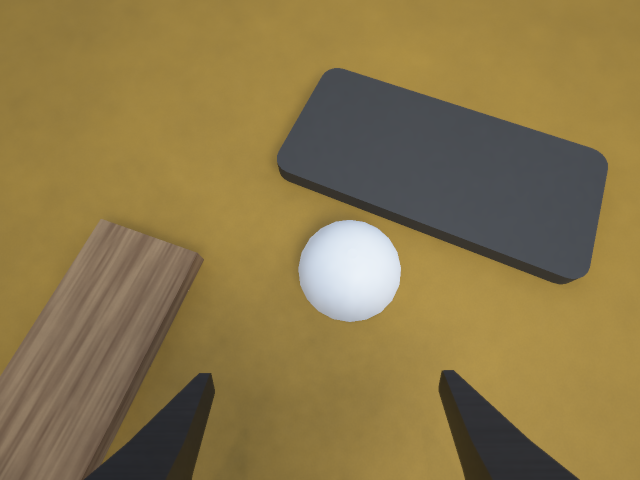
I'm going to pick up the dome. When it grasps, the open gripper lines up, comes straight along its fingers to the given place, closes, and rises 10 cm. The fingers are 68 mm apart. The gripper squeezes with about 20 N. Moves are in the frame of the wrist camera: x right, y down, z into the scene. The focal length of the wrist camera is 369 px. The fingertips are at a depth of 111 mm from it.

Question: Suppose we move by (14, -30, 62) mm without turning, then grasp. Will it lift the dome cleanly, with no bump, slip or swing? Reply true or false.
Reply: true

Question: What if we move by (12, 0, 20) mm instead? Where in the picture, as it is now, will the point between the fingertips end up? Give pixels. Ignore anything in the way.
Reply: (359, 358)

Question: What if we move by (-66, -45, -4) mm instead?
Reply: (98, 228)

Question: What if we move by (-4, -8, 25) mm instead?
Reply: (315, 333)
